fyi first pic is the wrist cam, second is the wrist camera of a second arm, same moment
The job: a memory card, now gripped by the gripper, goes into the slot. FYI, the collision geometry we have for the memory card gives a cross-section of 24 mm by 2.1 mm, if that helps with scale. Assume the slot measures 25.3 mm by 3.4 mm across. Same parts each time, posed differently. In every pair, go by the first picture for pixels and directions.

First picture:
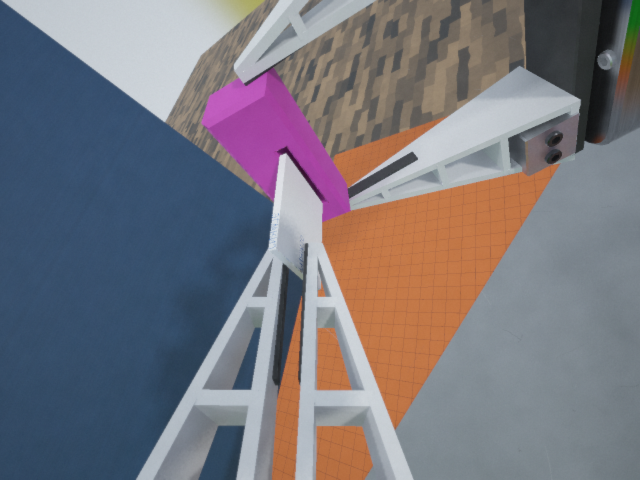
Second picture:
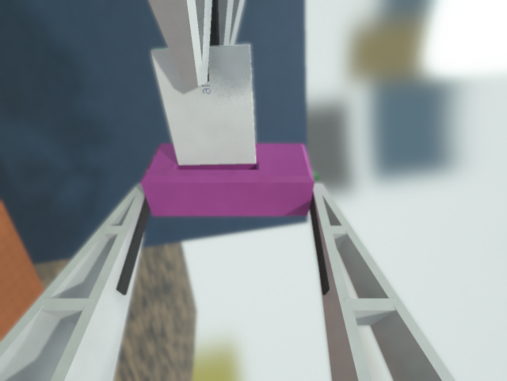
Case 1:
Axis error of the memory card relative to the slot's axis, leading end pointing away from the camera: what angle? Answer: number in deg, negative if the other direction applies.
-5

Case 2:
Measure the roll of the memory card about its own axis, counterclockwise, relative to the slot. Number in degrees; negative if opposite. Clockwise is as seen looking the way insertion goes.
-2

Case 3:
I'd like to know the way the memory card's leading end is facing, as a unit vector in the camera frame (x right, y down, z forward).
[0.02, -0.83, 0.55]

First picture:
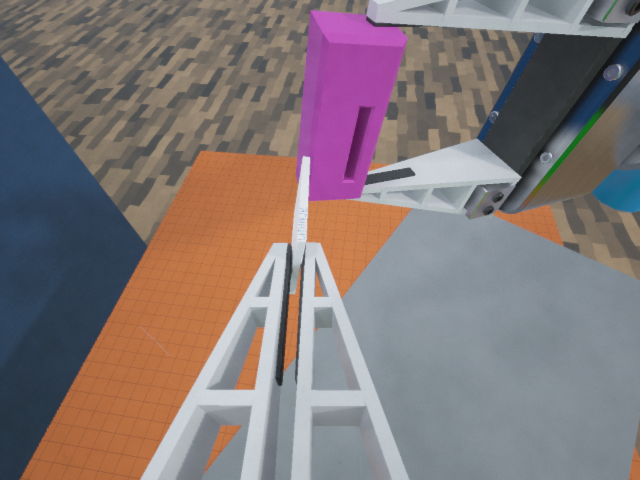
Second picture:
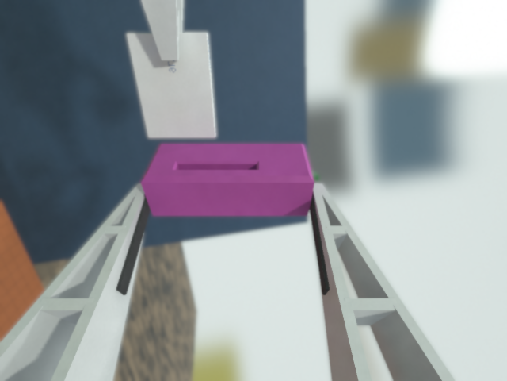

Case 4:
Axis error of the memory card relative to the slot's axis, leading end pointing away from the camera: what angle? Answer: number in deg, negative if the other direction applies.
5

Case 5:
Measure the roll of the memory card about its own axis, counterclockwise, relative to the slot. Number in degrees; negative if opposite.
-2

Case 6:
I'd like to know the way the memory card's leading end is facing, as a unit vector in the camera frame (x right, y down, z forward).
[0.01, -0.77, 0.64]

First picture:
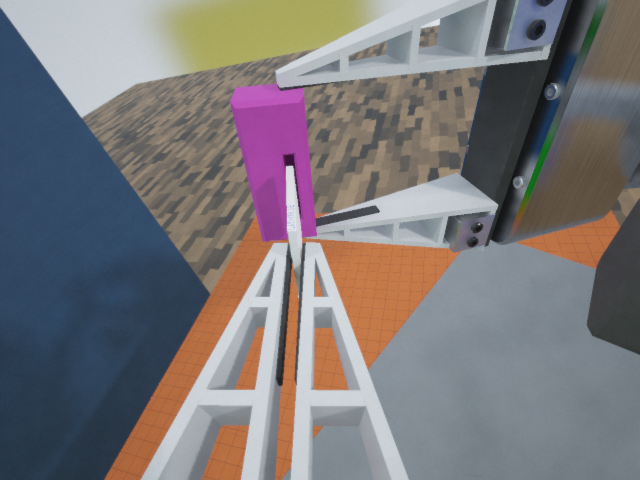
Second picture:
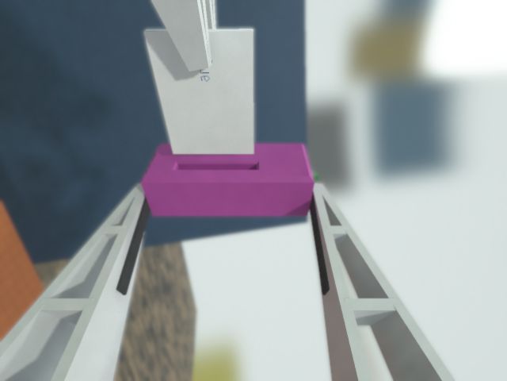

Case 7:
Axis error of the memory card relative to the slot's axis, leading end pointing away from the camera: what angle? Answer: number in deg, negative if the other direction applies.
0

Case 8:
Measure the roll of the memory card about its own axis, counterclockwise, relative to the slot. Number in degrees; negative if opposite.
0

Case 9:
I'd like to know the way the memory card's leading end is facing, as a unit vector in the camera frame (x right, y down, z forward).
[-0.09, -0.64, 0.77]

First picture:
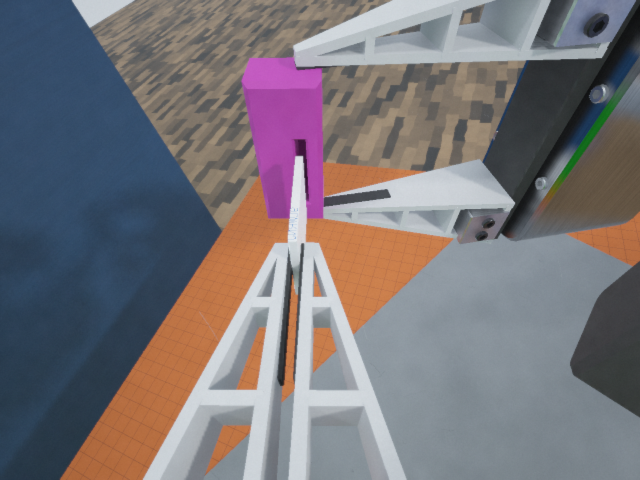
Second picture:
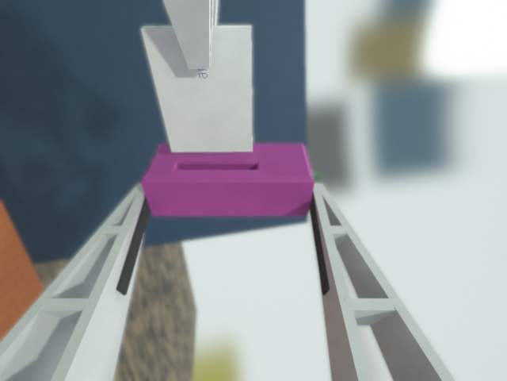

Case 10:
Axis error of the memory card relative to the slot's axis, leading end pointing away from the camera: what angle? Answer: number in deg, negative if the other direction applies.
0

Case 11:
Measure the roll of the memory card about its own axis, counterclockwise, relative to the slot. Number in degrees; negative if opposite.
0

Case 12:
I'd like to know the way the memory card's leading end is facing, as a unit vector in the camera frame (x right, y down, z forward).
[0.01, -0.77, 0.64]

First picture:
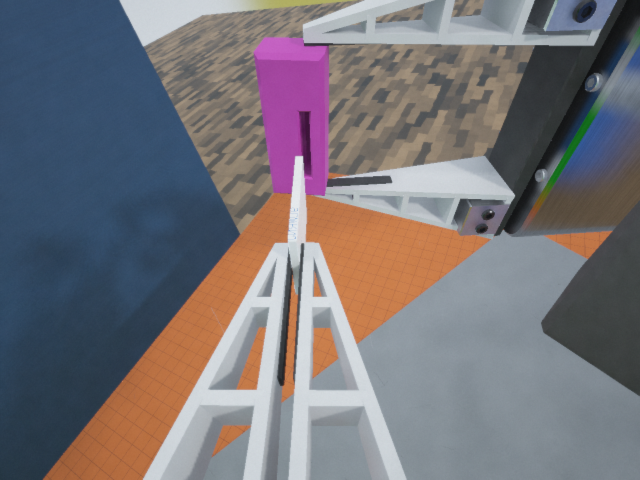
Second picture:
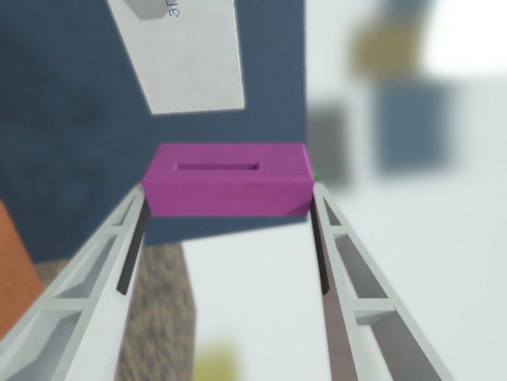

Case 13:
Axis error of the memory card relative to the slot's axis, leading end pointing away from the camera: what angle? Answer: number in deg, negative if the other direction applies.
-2

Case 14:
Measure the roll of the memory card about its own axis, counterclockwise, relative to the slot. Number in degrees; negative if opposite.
0

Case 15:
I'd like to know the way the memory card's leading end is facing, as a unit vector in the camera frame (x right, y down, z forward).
[0.01, -0.77, 0.64]
